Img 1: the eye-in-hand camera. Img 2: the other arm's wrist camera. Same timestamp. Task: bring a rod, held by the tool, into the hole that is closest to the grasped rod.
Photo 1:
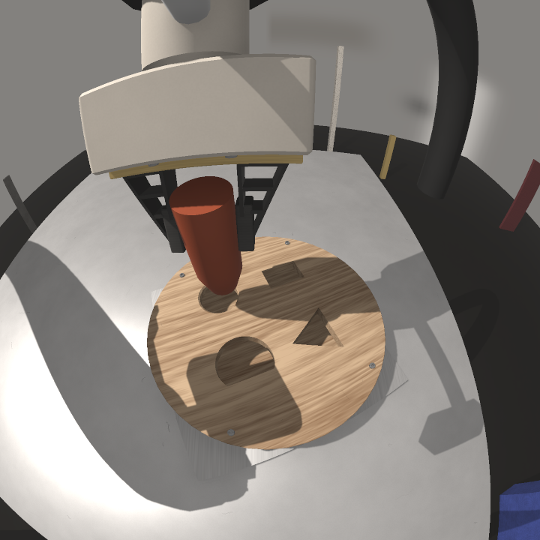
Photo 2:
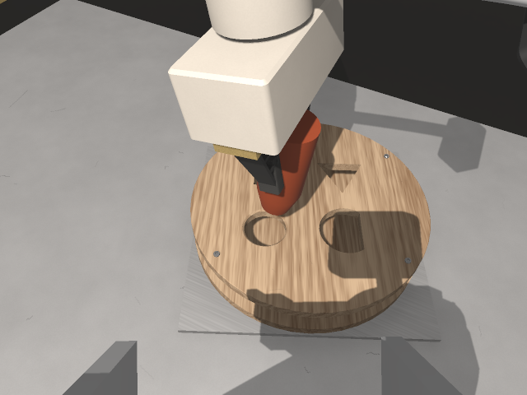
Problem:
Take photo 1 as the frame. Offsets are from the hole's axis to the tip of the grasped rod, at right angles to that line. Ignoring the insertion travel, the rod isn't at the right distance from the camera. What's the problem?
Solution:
It's too close to the camera.
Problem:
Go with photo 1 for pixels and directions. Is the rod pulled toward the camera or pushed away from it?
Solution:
pulled
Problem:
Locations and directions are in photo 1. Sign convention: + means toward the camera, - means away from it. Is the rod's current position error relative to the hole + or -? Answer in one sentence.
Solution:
The error is +.
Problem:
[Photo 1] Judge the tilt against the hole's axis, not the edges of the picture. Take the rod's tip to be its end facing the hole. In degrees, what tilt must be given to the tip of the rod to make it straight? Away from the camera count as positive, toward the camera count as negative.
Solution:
-6°
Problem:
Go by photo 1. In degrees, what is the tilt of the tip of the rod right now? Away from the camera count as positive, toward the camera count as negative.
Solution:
+6°
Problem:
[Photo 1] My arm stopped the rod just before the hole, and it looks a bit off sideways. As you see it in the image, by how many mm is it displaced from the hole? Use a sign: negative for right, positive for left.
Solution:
-5.8 mm
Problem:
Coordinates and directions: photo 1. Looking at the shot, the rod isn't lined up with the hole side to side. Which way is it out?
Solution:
Right
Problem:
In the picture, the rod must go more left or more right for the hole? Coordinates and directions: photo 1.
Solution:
More left
